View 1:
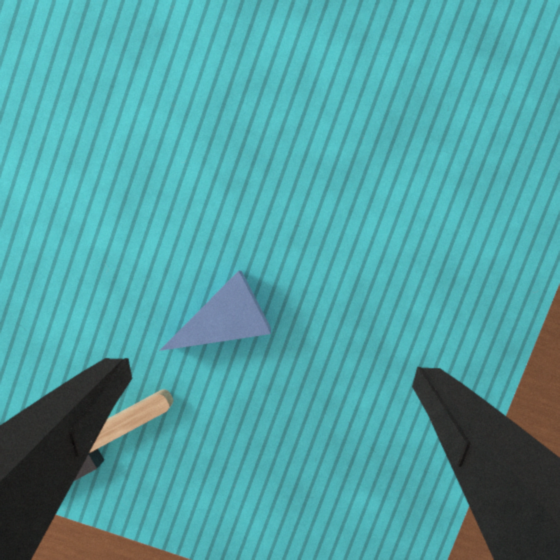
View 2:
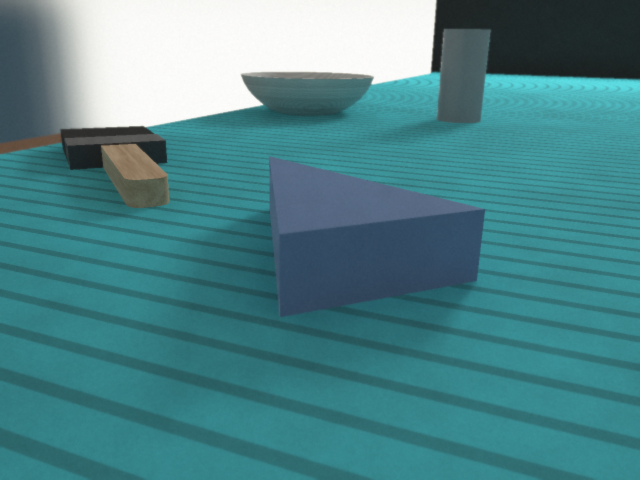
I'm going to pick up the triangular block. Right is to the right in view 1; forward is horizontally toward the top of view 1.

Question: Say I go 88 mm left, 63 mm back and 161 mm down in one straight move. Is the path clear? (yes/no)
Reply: yes
